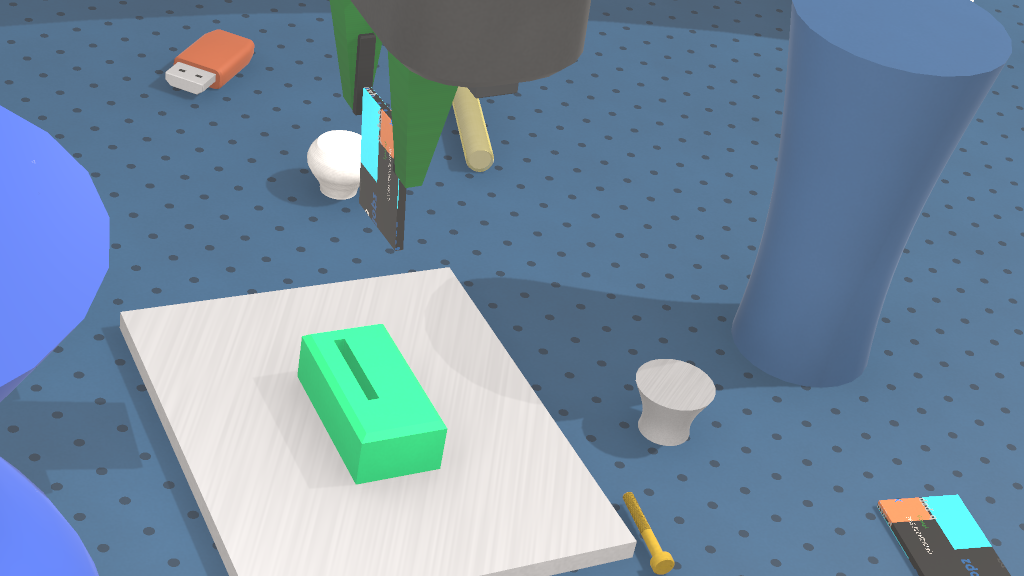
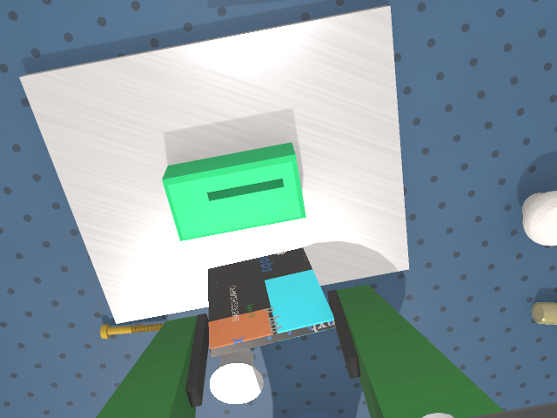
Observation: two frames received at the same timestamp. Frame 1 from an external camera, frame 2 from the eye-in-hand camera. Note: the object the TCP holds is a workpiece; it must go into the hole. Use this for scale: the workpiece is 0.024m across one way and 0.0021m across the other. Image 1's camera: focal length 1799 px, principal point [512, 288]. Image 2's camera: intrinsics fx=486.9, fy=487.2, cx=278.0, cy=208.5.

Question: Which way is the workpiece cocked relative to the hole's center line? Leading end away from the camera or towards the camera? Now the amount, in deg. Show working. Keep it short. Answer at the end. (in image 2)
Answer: Leading end at [256, 261]
30 mm back along its center line: [272, 332]
If it were straight, that would be at [260, 341]
The difference has a component of 8.1 px towards the camera
At about 4.2 px/mm, that's 8.1 / 4.2 = 1.9 mm
Its tail end leans asin(1.9 / 30) = 4° that way, so its leading end points away from the camera
So: 4° away

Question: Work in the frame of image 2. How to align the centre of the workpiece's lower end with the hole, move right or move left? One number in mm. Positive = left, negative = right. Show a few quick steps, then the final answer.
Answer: Leading end at [256, 261], hole at [245, 189]
Gap along the axis ≈ 42.6 mm
Pushed straight in, it lands at [252, 194]
Its miss has a component of 7.1 px right
Scale that way ≈ 3.07 px/mm
Offset = 7.1 / 3.07 = 2.3 mm
So: 2.3

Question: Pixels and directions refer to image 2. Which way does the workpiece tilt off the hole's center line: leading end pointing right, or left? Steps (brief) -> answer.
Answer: Leading end at [256, 261]
30 mm back along its center line: [272, 332]
If it were straight, that would be at [260, 341]
The difference has a component of 12.0 px right
At about 5.24 px/mm, that's 12.0 / 5.24 = 2.3 mm
Its tail end leans asin(2.3 / 30) = 4° that way, so its leading end points left
So: left

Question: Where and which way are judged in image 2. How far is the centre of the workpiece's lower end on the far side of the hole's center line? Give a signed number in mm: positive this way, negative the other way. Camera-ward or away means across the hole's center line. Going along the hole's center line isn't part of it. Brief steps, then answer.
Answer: Image 2: leading end at [256, 261], hole at [245, 189]
Image 1: leading end at [380, 226], hole at [356, 368]
Let g be the gap along the axis, d the offset away from image 2's camera, and s the offset to the right in image 2
s ≈ 2.3 mm
In image 2 it looks 17.7 mm out along the axis: 0.38 g + 0.93 d - 0.02 s = 17.7
In image 1 it looks 35.1 mm out along the axis: 0.78 g + 0.17 d + 0.6 s = 35.1
Solving: g = 42.9 mm, d = 1.6 mm
So: 1.6

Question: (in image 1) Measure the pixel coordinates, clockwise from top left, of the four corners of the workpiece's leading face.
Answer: [359, 203], [366, 202], [403, 250], [395, 251]

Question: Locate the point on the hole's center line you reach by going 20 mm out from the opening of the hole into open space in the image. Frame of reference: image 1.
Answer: [364, 306]

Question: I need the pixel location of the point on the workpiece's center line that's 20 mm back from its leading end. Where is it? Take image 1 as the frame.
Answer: [383, 154]

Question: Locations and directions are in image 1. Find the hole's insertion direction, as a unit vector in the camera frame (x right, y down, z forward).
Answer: [-0.16, 0.80, 0.57]

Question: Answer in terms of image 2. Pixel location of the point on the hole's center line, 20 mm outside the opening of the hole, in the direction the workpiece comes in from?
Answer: [246, 216]

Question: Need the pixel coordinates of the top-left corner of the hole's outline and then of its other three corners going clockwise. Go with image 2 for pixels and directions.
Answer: [206, 192], [282, 178], [284, 186], [209, 201]

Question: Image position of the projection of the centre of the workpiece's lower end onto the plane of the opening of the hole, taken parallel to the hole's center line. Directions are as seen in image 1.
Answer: [361, 362]

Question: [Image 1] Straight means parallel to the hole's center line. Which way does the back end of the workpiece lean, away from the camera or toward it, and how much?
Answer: Away from the camera, 3 degrees.
